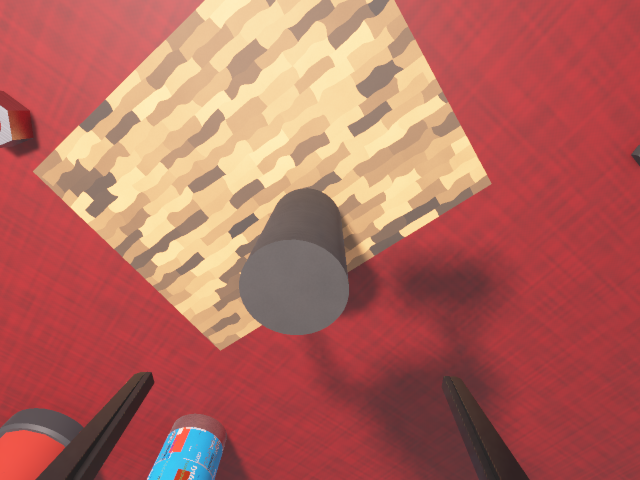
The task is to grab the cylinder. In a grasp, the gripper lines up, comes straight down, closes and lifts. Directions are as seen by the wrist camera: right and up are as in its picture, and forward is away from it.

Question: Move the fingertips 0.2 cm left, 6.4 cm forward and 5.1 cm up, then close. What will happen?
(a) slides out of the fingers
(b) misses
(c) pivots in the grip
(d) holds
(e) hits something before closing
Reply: a
